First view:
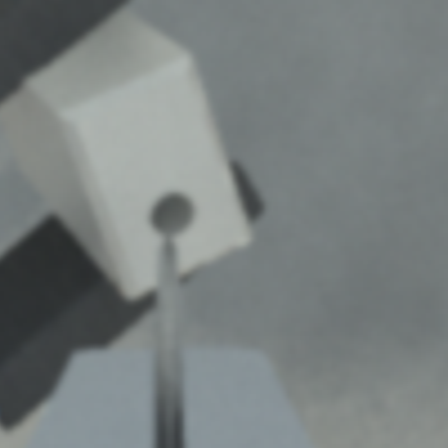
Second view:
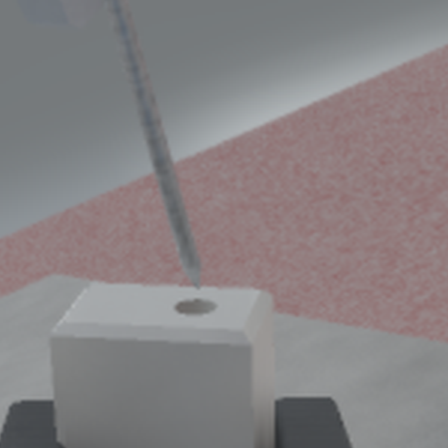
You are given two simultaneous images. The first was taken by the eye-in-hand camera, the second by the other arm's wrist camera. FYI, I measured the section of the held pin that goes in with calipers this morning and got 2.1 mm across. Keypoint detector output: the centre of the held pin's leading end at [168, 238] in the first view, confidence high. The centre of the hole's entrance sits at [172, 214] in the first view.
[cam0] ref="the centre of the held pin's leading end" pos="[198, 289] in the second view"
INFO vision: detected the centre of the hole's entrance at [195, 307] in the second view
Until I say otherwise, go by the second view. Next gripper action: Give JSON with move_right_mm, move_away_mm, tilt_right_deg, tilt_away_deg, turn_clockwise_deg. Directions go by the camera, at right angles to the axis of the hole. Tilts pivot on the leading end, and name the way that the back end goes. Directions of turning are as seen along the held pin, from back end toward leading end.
{"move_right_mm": -0.3, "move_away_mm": 1.9, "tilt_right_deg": 11, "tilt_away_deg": 17, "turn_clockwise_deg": 0}
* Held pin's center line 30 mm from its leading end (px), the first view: [169, 376]
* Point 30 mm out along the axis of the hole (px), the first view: [300, 339]
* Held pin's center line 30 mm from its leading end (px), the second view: [128, 43]
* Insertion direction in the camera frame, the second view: [0.04, 0.93, 0.37]
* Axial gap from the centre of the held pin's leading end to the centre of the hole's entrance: 3 mm
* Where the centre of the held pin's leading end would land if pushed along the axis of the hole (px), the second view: [199, 313]
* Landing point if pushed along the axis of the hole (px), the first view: [158, 228]
